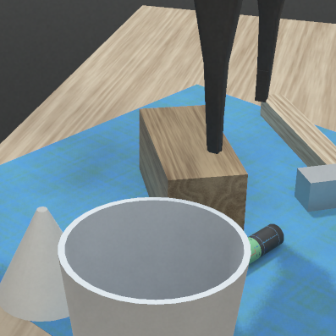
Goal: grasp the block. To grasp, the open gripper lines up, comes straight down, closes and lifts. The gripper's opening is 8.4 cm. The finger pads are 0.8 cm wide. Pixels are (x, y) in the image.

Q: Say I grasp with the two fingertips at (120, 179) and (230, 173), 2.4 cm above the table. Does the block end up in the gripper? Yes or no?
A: Yes
